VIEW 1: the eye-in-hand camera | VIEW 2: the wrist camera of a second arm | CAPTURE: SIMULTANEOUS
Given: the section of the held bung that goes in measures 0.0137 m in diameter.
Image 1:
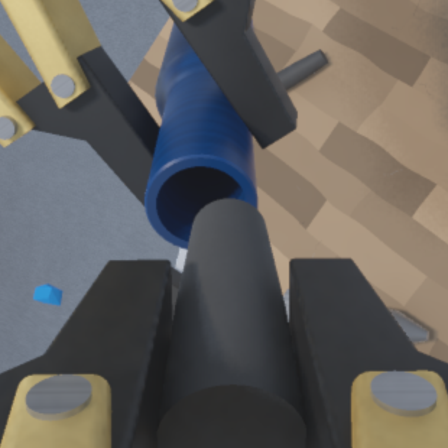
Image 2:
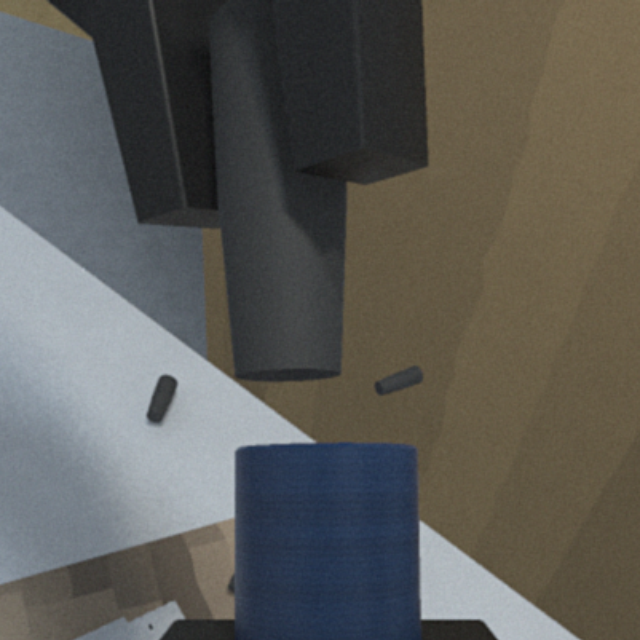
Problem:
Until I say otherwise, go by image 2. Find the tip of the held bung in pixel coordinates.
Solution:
(288, 375)

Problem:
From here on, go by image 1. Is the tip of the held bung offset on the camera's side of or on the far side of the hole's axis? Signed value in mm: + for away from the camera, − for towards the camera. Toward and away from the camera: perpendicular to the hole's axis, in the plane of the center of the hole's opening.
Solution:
-0.6

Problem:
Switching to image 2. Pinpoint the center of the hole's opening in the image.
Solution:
(326, 447)

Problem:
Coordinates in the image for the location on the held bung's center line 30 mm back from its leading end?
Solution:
(279, 97)

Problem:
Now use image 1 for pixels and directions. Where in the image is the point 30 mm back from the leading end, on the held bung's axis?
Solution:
(231, 387)

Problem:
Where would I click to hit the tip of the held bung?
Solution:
(229, 231)

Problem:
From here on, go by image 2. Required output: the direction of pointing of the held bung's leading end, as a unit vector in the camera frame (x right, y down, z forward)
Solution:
[0.03, 1.00, -0.04]

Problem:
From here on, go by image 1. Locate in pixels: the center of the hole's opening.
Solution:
(201, 206)

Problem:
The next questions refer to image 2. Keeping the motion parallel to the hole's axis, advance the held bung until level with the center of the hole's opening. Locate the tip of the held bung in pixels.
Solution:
(288, 448)

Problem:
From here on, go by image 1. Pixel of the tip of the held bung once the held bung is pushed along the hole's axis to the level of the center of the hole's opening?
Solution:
(229, 203)

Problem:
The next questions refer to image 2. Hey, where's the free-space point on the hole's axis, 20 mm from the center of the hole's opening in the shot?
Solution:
(324, 253)

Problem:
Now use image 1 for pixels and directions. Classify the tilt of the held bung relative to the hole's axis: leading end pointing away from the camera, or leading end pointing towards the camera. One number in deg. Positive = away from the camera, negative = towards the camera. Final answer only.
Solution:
2

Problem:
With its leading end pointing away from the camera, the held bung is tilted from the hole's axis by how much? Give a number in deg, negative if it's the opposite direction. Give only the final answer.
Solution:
2

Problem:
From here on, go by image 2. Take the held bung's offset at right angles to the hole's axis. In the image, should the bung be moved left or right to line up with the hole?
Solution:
Right

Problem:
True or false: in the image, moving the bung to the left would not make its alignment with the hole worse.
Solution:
False
